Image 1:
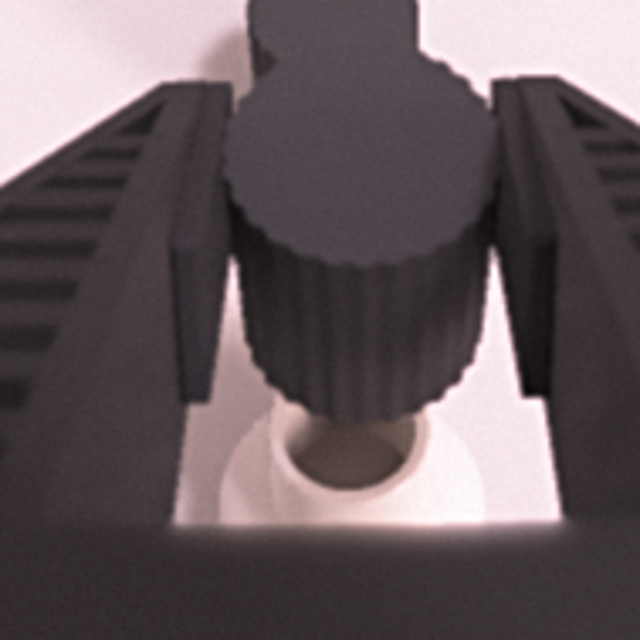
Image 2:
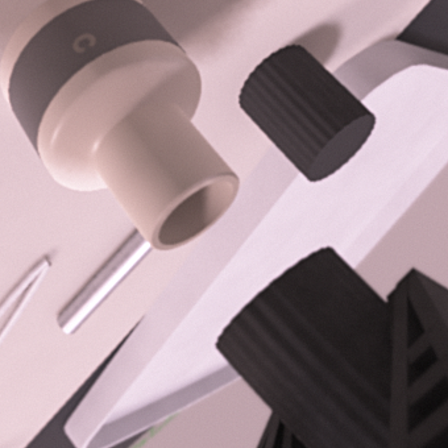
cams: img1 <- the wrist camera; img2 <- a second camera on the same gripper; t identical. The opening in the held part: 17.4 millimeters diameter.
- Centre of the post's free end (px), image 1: (348, 429)
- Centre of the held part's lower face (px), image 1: (363, 317)
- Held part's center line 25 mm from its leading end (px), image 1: (362, 156)
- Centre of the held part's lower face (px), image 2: (275, 299)
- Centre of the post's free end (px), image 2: (196, 214)
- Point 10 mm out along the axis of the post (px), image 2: (239, 265)
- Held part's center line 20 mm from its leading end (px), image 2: (373, 401)
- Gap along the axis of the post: 16.0 mm
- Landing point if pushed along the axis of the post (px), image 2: (206, 219)
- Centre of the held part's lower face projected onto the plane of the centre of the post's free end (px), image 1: (364, 395)
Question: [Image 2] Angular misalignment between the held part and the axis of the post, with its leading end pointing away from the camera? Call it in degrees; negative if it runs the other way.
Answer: -1
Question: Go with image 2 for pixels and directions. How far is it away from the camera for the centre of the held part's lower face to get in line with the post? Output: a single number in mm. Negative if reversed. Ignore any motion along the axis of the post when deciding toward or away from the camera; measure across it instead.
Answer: -4.0
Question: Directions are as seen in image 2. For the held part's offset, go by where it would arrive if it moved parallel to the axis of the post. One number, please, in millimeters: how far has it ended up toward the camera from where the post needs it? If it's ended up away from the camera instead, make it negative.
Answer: -4.0 mm
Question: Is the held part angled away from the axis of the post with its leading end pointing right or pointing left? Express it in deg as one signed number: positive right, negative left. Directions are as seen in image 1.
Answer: 0
